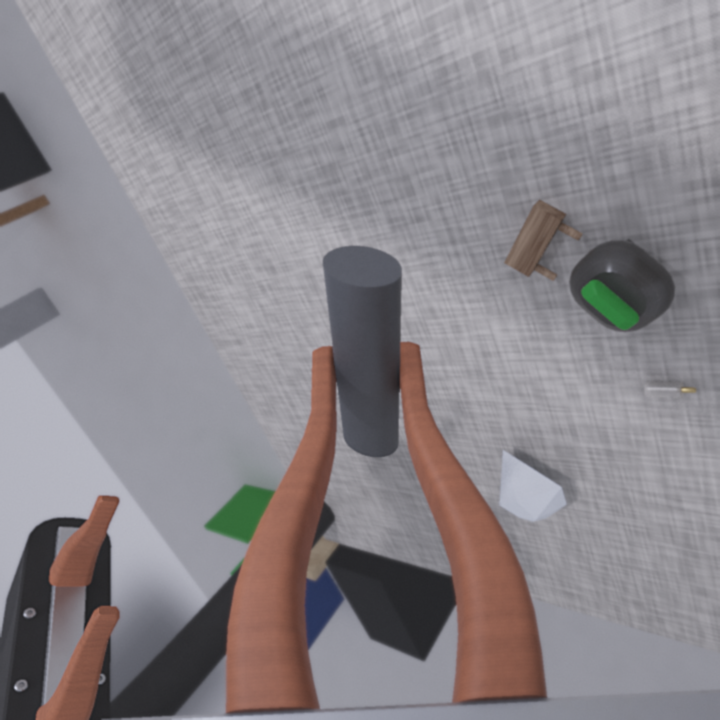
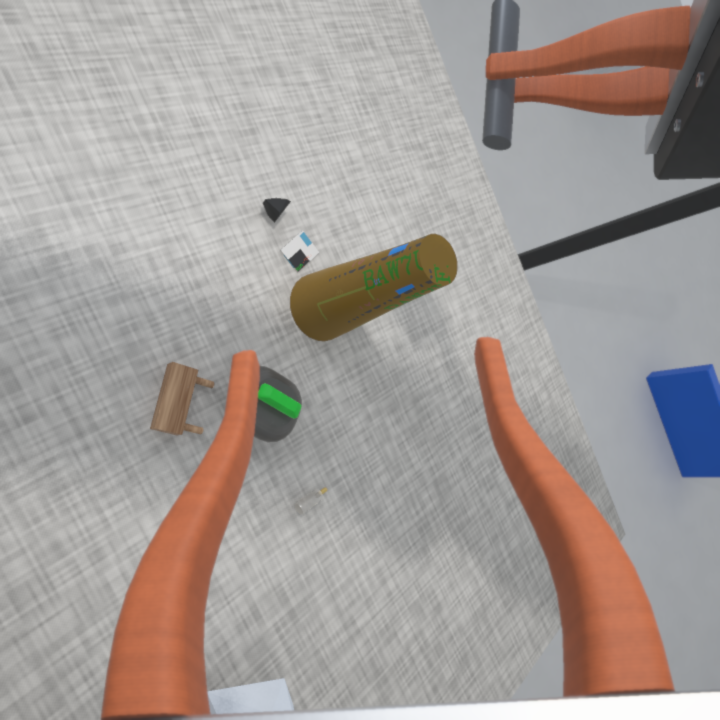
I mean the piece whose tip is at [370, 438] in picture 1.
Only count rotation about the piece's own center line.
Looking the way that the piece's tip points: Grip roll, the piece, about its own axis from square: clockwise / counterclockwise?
Clockwise
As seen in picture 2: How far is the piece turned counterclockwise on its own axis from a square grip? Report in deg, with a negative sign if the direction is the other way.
+26
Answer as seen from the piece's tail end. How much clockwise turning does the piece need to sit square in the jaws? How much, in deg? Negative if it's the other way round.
-26
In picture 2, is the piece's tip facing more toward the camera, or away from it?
Toward
